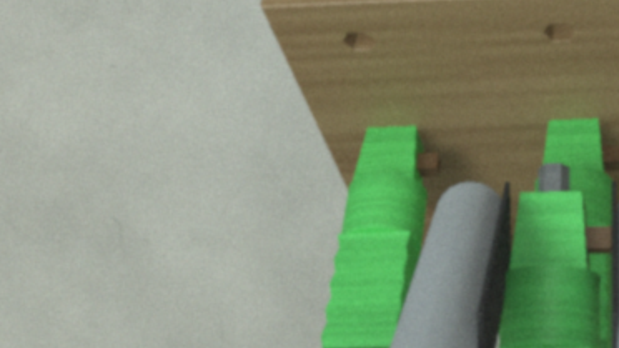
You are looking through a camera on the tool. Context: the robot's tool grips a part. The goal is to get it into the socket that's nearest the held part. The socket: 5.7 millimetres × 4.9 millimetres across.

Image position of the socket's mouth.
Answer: [559, 32]

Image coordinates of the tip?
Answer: [554, 167]

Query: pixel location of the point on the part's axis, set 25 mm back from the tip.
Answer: [549, 334]

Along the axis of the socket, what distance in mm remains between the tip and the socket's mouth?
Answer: 26.0 mm

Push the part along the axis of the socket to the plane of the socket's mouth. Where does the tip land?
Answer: [558, 33]

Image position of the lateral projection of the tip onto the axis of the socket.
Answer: [555, 167]

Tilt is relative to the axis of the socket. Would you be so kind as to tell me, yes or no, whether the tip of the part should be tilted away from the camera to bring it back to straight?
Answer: Yes

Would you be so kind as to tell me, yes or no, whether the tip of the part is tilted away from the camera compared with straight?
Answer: No

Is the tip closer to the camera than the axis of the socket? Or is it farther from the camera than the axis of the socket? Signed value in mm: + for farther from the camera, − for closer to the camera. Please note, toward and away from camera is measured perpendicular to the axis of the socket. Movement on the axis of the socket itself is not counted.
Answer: 0.1
